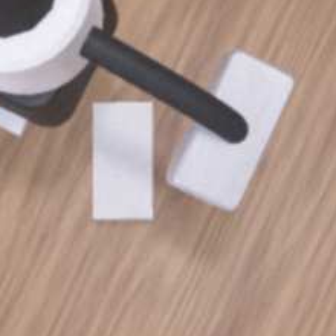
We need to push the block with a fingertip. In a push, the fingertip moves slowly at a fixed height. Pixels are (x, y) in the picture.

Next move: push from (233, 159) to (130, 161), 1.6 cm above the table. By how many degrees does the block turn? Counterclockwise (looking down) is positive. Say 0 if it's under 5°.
0
